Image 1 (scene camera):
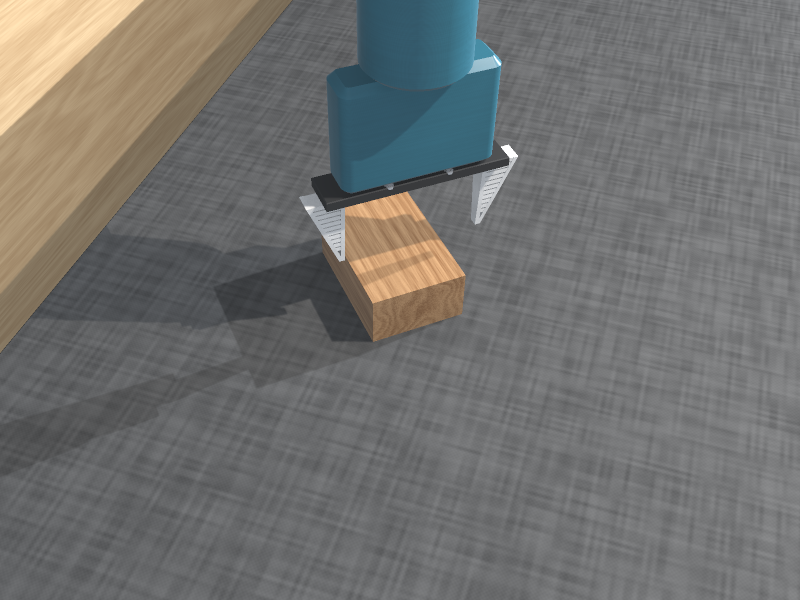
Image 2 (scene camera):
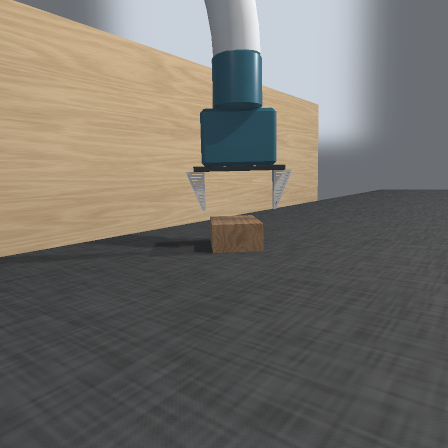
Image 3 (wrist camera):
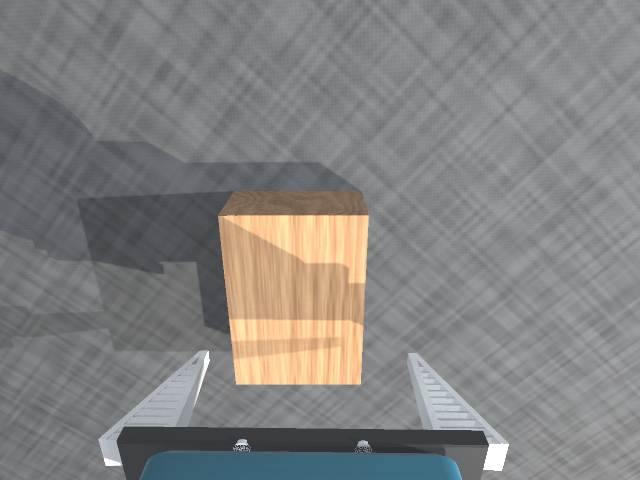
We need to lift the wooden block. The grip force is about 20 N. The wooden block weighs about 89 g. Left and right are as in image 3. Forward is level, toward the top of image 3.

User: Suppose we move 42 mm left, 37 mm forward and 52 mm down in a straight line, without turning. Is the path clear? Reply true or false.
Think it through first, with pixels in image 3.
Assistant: Path of the gripper's tip: [308, 356] to [222, 223]
Height above the table: 45 mm to -7 mm
After 31 mm, a finger hits the wooden block at [363, 314].
Answer: false
